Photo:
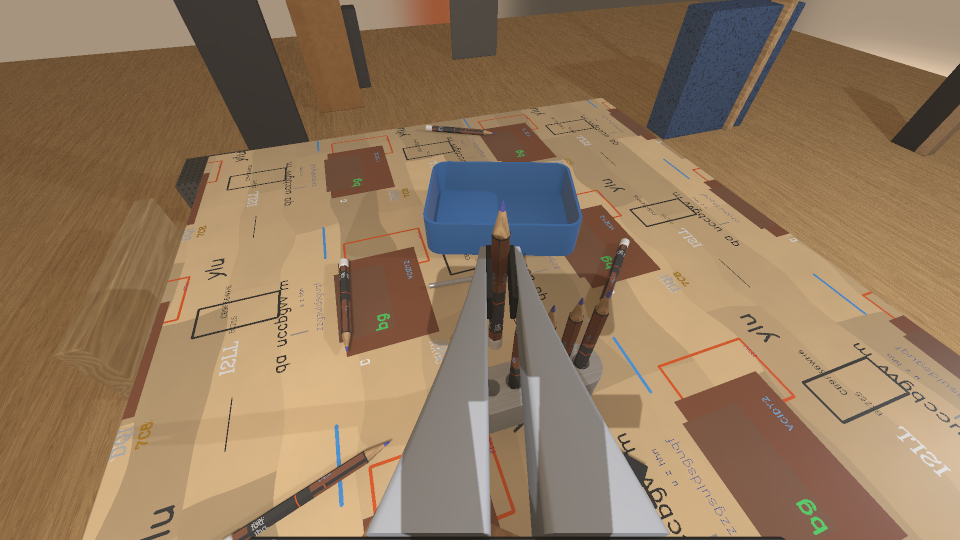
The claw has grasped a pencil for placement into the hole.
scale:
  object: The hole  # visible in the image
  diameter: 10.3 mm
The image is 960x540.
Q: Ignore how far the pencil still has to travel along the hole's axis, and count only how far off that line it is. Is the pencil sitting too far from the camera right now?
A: Yes
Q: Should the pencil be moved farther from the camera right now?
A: No
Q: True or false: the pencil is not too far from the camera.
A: False
